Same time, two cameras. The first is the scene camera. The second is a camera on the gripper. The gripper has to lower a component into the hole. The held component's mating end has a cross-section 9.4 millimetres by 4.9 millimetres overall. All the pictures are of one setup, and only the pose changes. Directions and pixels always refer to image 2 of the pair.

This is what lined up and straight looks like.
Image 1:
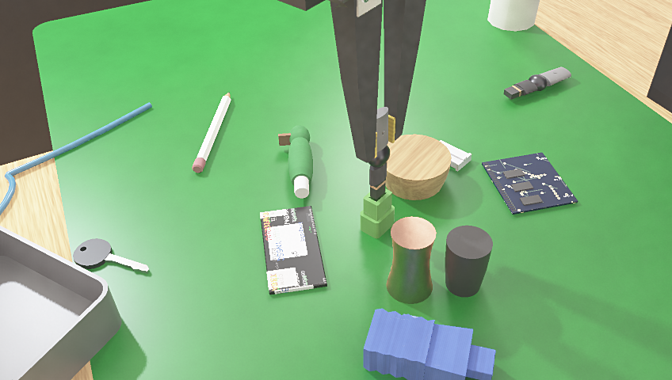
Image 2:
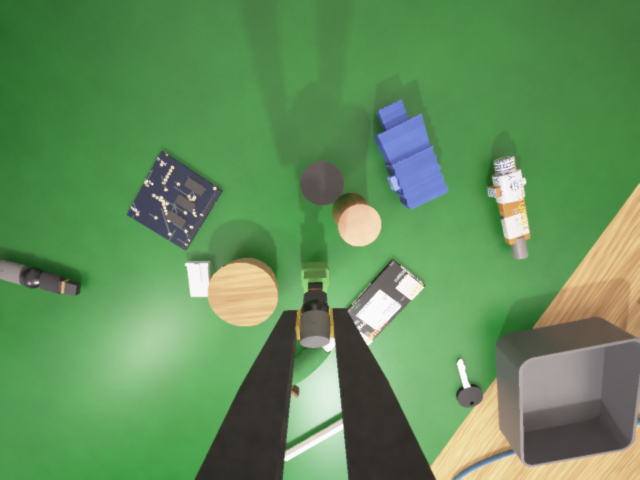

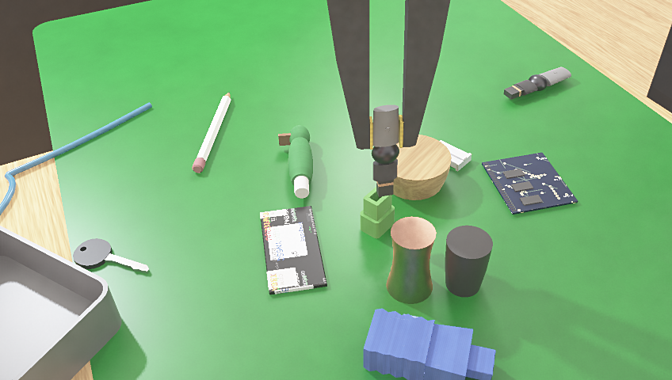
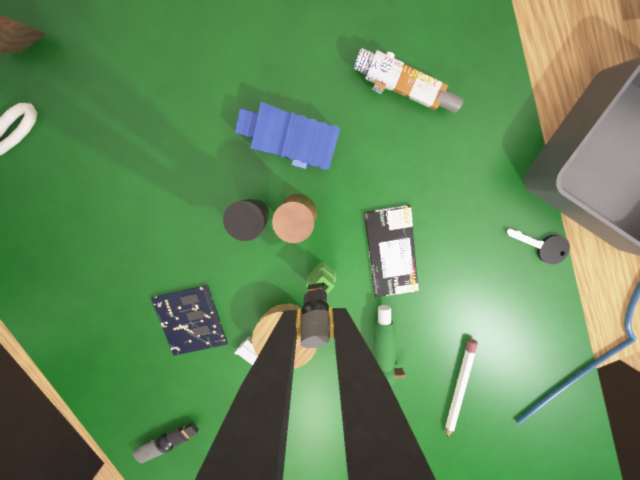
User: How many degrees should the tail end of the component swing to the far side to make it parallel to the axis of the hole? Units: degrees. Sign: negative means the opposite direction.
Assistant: -2

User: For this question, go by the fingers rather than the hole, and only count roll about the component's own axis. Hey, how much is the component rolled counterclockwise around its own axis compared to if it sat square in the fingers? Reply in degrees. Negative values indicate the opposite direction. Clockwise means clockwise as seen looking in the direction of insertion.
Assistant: 9

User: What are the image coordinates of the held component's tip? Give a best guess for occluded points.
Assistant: [315, 286]

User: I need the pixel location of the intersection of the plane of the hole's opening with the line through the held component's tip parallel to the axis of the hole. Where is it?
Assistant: [315, 283]

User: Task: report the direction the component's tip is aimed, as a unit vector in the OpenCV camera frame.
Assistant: [-0.03, -0.28, 0.96]

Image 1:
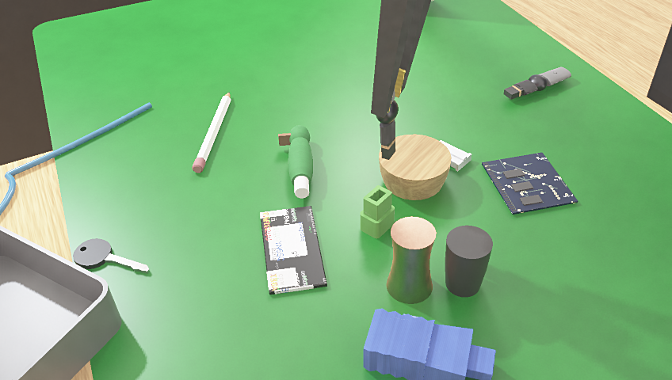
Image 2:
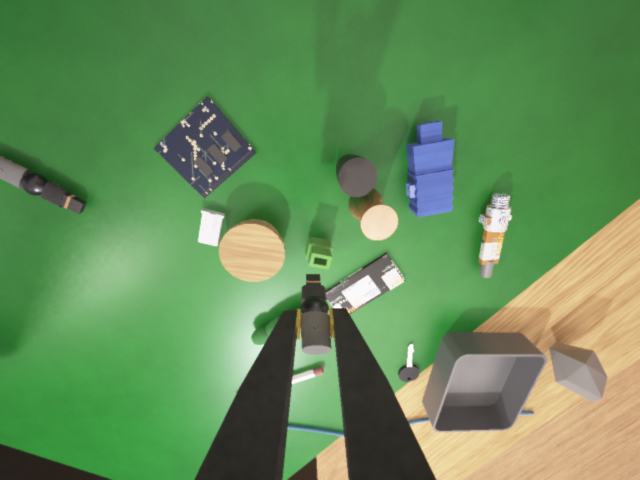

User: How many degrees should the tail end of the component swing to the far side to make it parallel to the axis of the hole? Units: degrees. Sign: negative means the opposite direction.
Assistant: -4

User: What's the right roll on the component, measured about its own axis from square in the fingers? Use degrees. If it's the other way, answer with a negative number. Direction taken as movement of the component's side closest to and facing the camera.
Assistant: 5

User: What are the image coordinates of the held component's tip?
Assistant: [312, 276]

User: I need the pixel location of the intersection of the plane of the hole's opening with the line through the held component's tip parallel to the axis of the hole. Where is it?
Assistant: [311, 257]

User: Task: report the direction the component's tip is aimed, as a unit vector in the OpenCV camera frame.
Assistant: [-0.06, -0.47, 0.88]

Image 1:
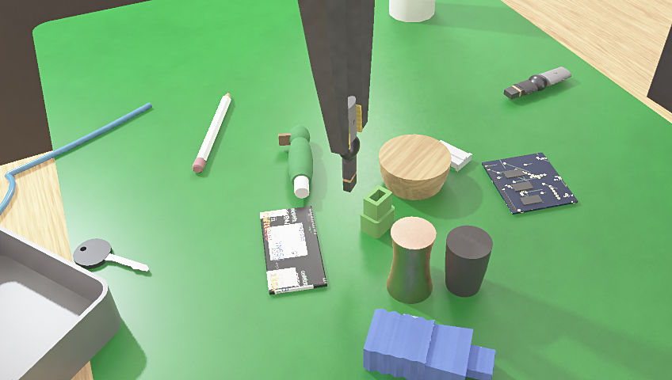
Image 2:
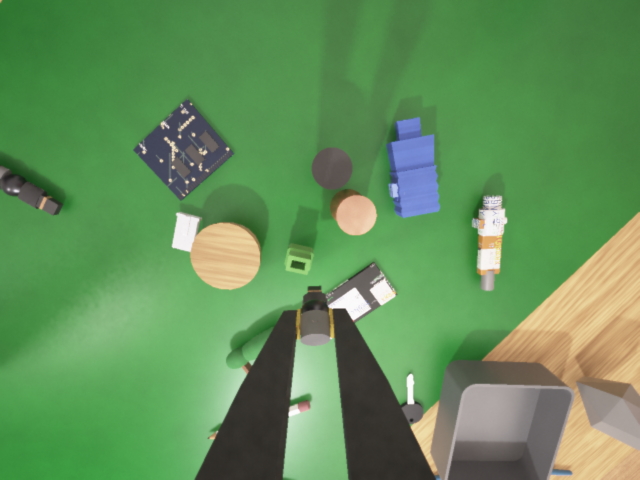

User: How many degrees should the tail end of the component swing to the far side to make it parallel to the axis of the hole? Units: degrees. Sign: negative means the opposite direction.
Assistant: 0

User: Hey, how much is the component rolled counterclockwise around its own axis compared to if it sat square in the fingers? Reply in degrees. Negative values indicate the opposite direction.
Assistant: 0

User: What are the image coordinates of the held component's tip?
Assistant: [314, 289]

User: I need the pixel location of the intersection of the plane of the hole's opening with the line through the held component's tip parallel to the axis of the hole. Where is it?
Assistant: [314, 283]

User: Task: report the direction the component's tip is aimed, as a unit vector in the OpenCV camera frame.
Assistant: [-0.04, -0.23, 0.97]

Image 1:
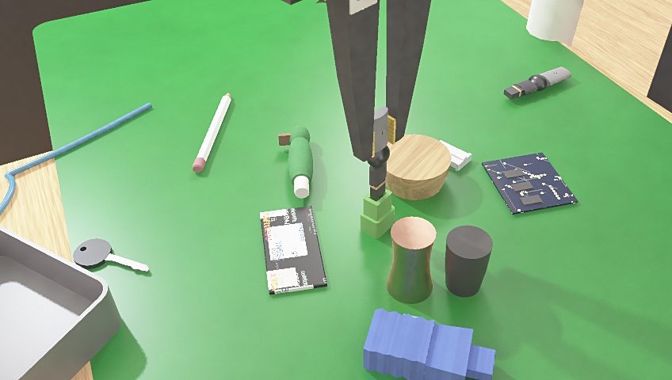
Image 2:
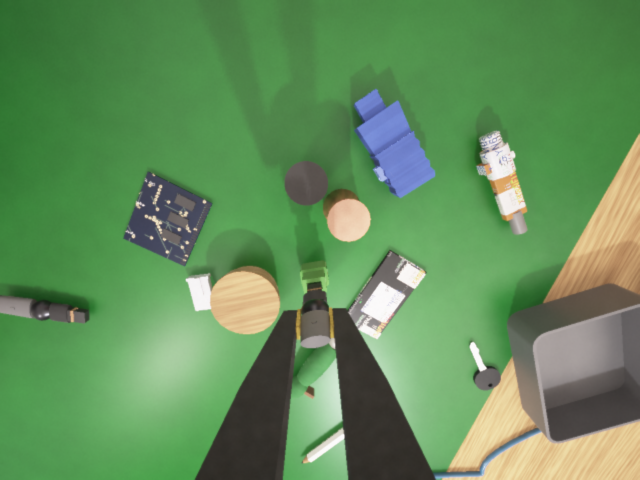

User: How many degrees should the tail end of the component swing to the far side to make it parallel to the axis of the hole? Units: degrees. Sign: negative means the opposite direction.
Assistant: 0

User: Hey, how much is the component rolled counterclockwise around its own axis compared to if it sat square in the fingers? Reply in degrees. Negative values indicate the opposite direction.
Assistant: 7

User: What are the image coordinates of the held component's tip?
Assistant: [314, 286]

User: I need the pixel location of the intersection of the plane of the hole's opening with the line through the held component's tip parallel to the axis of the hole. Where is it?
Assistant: [314, 286]

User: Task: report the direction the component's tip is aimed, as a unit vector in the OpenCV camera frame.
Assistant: [-0.04, -0.28, 0.96]
